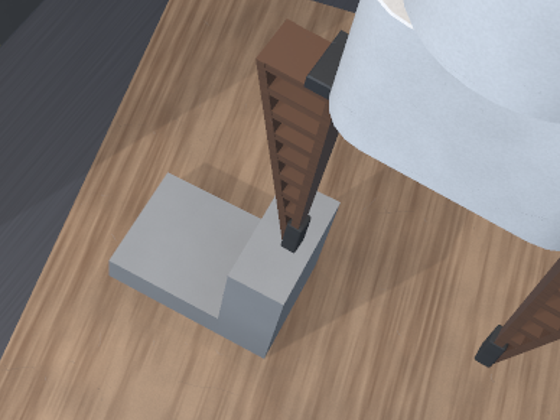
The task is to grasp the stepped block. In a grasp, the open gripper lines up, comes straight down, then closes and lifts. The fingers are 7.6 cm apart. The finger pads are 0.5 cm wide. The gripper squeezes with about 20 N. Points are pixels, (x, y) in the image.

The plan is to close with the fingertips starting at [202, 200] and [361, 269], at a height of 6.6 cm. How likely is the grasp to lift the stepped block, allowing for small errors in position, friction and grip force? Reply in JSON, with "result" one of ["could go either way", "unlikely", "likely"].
{"result": "unlikely"}
